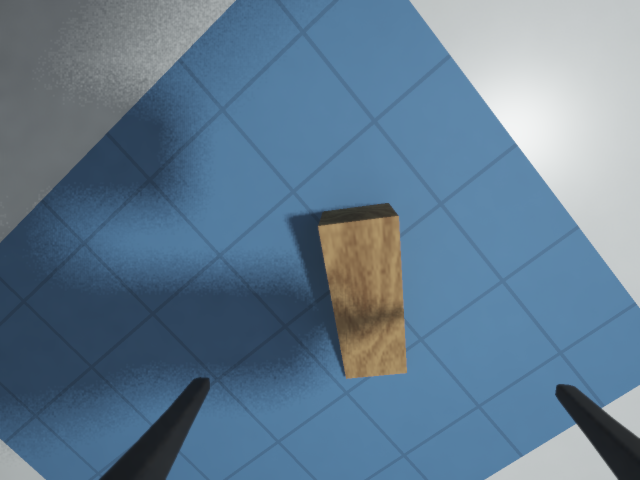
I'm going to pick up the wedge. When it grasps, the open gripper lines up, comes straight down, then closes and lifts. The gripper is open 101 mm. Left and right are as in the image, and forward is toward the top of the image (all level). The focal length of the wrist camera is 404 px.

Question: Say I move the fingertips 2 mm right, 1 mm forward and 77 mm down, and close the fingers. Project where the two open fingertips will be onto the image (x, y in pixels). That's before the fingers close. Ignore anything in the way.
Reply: (265, 290) and (478, 291)

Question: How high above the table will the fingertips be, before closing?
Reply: 17 mm

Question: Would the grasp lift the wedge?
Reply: Yes.

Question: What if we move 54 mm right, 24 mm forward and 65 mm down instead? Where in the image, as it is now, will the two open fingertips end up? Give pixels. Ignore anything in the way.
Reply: (374, 252) and (615, 252)

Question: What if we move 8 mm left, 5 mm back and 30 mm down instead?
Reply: (216, 348) and (490, 352)

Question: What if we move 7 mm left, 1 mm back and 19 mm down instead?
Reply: (209, 353) and (505, 357)
